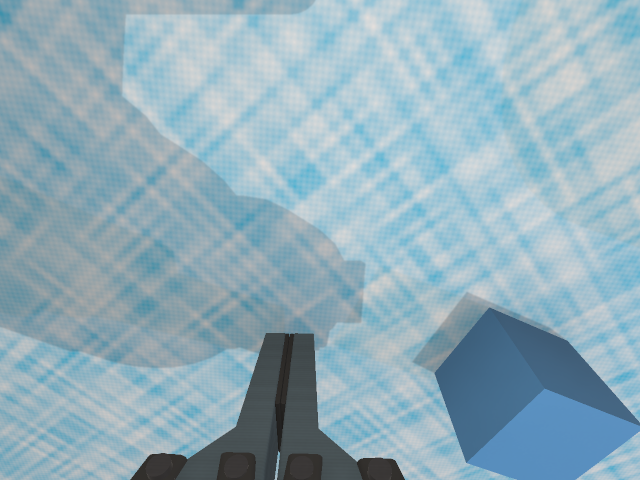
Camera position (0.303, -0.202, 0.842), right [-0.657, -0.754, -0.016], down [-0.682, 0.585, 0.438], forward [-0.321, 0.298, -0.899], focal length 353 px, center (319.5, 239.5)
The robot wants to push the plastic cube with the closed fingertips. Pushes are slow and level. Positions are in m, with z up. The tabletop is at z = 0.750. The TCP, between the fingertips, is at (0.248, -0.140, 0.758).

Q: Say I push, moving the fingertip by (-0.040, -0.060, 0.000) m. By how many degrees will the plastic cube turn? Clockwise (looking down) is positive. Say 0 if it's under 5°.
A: 39

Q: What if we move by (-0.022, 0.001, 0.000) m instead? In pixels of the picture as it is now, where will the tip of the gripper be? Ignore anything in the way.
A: (334, 395)
